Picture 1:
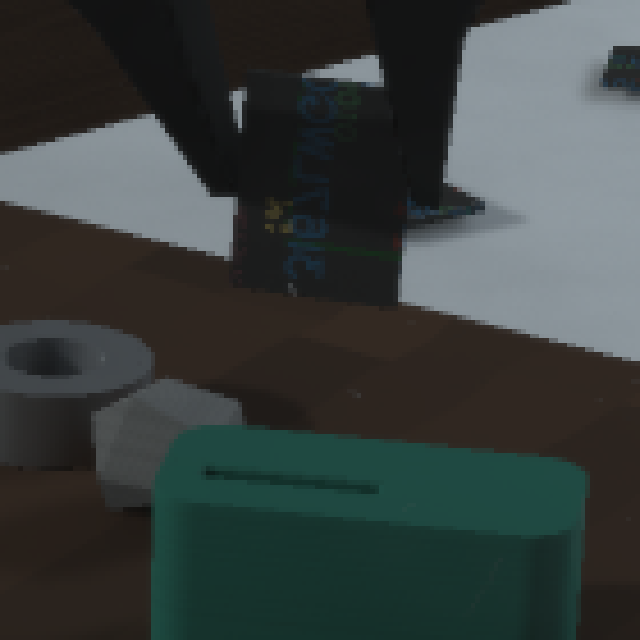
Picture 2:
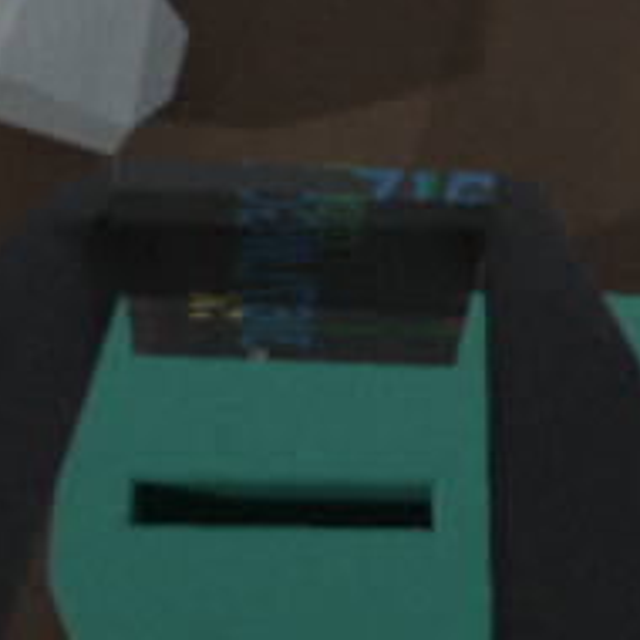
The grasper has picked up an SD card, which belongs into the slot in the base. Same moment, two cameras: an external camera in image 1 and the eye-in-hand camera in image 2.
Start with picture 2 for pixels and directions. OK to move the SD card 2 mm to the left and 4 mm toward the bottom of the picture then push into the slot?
No. Tilt the SD card's back end 3° to the left, pivoting on its lower end. Then make that move, and guide it straight in.
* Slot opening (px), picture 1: (290, 479)
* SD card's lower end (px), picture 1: (313, 295)
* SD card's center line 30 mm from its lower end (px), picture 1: (331, 94)
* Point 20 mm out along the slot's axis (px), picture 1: (296, 349)
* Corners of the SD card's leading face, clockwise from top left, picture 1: (231, 281), (398, 305), (396, 310), (228, 286)
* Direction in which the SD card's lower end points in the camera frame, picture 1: [-0.09, 0.91, 0.41]
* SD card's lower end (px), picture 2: (295, 347)
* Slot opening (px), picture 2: (282, 503)
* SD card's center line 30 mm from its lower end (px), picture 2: (303, 192)
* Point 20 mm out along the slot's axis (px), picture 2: (274, 430)
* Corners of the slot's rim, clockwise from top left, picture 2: (133, 479), (434, 483), (434, 528), (129, 523)
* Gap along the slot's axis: 27 mm
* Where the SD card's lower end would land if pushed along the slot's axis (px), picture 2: (303, 453)
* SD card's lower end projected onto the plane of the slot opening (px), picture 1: (306, 469)
